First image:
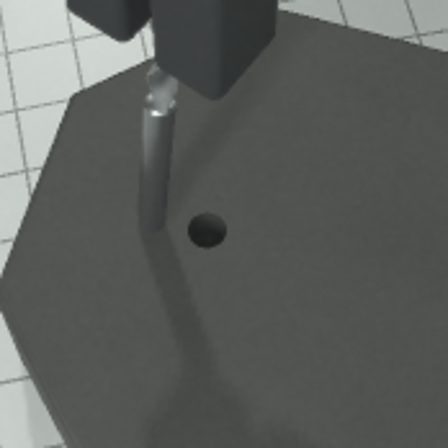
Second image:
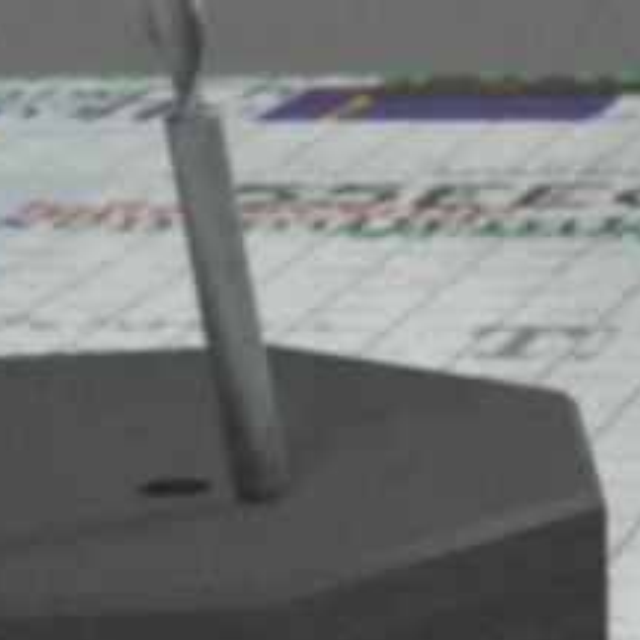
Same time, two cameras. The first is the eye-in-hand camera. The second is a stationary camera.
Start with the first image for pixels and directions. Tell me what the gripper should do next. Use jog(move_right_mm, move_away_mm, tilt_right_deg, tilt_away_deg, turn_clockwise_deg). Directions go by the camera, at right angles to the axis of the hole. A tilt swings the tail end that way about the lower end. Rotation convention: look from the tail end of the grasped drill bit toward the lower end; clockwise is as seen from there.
jog(6.9, -1.4, -5, -7, 0)
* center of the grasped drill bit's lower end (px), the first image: (151, 222)
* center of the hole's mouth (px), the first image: (207, 230)
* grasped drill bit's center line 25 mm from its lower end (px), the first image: (160, 99)
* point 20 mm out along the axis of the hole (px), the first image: (205, 154)
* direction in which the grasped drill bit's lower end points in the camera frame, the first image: [-0.11, 0.51, 0.85]
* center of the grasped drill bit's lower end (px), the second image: (263, 493)
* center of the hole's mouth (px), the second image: (174, 487)
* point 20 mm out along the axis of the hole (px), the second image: (158, 173)
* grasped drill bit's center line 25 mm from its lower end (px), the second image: (189, 104)
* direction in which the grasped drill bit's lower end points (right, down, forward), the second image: [0.18, 0.91, 0.36]
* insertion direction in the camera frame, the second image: [0.05, 0.95, 0.31]
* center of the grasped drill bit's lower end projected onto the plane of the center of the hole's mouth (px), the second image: (263, 499)
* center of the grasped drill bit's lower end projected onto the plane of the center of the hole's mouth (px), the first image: (151, 223)

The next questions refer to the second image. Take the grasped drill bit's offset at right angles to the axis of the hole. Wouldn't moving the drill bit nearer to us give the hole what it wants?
No

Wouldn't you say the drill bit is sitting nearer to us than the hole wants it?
Yes
